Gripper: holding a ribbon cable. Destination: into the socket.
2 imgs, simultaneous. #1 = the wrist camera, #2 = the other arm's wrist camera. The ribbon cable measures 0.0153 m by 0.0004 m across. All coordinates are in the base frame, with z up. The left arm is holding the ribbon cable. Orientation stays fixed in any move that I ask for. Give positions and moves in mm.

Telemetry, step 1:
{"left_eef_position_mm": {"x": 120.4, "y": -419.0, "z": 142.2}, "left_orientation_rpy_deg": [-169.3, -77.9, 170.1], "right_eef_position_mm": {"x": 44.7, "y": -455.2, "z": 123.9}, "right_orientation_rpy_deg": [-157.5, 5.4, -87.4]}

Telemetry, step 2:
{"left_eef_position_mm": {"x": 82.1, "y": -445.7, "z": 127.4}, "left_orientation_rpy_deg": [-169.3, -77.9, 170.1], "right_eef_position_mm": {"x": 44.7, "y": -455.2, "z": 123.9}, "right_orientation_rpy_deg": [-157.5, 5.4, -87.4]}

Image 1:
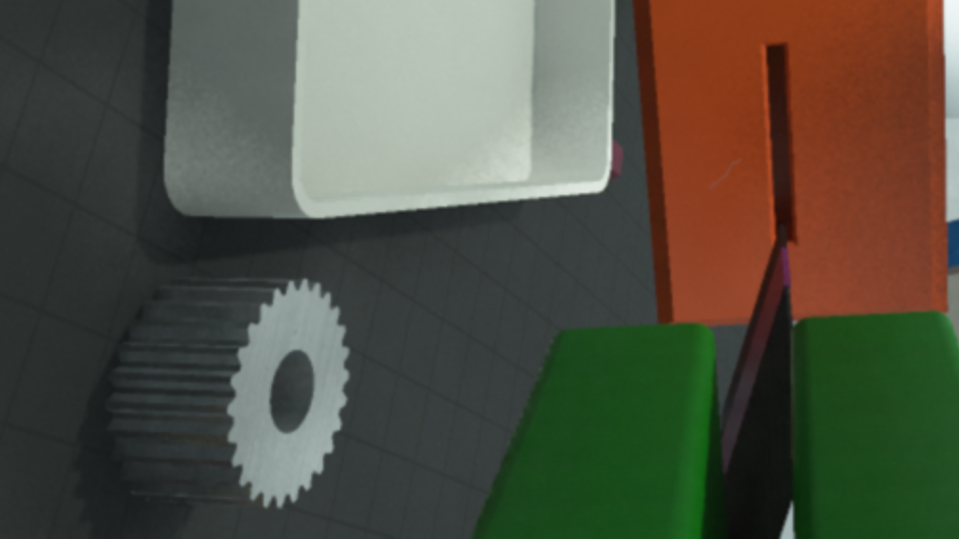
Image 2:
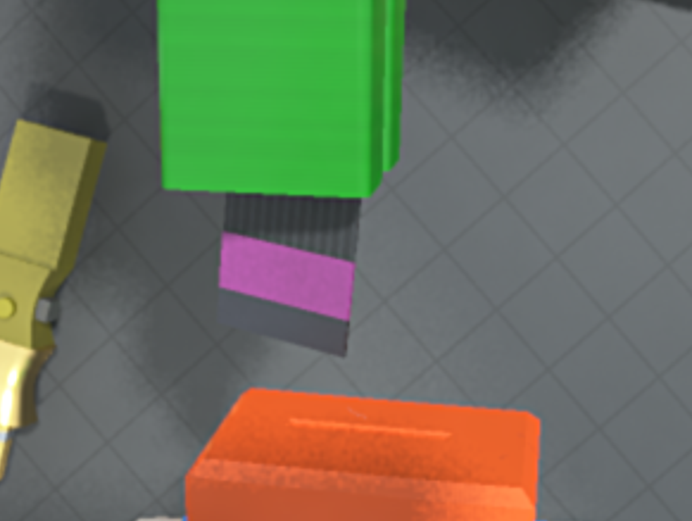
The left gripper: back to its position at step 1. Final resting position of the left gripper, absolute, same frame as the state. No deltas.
{"x": 120.4, "y": -419.0, "z": 142.2}
